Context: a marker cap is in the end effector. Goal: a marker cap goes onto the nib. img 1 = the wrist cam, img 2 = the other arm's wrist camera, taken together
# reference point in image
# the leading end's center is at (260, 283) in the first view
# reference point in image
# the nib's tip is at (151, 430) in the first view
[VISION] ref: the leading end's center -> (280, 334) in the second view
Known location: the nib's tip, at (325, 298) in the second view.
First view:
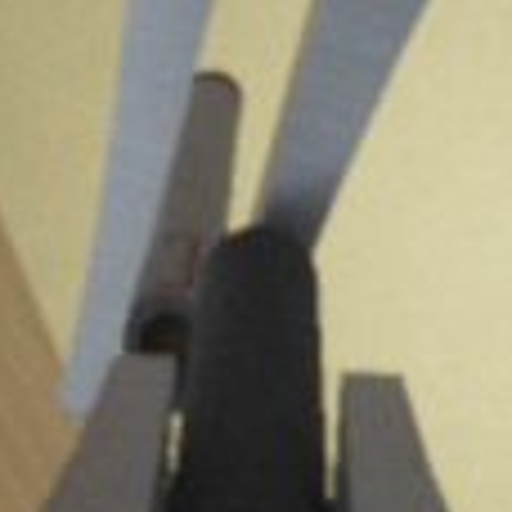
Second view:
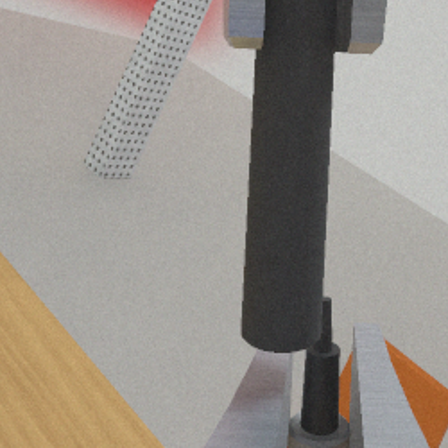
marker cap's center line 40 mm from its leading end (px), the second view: (295, 48)
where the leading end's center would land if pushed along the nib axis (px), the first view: (260, 277)
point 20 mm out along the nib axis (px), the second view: (331, 177)
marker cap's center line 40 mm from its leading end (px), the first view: (249, 501)
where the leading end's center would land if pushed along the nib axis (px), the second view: (280, 345)
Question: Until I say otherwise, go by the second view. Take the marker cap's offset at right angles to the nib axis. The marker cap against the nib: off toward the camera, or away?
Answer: toward the camera
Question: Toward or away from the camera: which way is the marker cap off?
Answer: Toward the camera
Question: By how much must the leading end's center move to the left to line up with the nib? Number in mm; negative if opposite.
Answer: -6.5
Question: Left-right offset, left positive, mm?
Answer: 6.5 mm
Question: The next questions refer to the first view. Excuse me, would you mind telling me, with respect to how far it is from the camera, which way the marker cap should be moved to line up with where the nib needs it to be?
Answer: Farther from the camera
